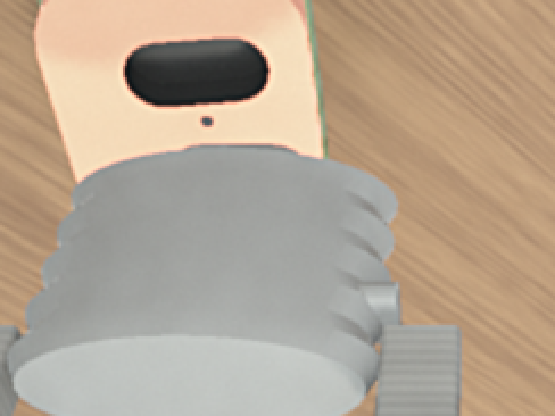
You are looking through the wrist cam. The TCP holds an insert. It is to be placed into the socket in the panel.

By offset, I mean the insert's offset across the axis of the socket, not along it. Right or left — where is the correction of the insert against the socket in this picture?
Left
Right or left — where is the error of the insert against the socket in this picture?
Right
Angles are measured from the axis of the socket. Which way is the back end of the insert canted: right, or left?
It's canted left.
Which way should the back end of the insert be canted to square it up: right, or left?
It should be canted right.
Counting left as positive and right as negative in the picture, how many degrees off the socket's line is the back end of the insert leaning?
8°
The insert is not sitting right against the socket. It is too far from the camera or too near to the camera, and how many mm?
Too far from the camera, by 4 mm.
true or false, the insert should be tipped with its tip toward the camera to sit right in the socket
false
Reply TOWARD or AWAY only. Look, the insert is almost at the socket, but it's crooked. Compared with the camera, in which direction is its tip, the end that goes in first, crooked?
TOWARD
